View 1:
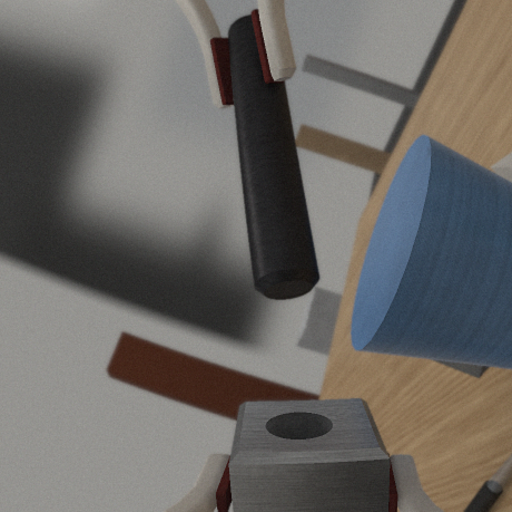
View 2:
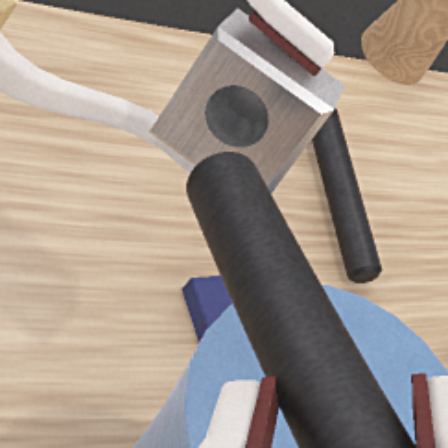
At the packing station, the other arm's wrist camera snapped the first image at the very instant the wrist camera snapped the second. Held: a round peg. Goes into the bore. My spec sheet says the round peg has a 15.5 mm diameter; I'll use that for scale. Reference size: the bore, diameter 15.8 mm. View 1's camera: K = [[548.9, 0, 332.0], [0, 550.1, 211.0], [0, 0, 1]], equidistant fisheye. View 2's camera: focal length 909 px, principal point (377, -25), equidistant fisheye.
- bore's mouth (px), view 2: (236, 116)
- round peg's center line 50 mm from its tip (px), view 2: (303, 346)
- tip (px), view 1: (288, 290)
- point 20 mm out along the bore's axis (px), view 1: (297, 344)
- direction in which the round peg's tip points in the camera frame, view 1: [0.18, 0.86, -0.48]
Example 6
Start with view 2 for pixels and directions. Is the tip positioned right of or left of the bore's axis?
right
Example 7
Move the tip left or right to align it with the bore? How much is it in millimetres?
left, 5 mm
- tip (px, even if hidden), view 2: (220, 177)
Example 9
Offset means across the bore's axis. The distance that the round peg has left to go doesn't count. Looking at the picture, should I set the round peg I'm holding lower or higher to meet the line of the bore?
higher
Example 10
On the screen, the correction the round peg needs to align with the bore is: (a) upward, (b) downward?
(a) upward
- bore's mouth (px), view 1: (299, 425)
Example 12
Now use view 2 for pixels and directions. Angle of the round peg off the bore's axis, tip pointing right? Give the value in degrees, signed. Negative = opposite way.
-30
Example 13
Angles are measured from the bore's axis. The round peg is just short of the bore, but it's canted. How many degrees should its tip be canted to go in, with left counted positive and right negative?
-30°
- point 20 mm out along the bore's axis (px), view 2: (212, 148)
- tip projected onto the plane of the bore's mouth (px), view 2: (256, 123)
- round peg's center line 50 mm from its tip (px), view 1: (263, 121)
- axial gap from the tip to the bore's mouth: 32 mm
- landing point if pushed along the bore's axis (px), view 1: (291, 417)
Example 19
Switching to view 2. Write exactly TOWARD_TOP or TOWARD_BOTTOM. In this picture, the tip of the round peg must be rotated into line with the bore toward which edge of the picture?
TOWARD_BOTTOM
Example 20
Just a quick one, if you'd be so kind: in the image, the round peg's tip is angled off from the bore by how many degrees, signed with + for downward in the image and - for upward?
-12°
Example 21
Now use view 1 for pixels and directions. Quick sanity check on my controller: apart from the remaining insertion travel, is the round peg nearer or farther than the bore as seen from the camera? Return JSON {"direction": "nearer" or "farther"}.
{"direction": "farther"}
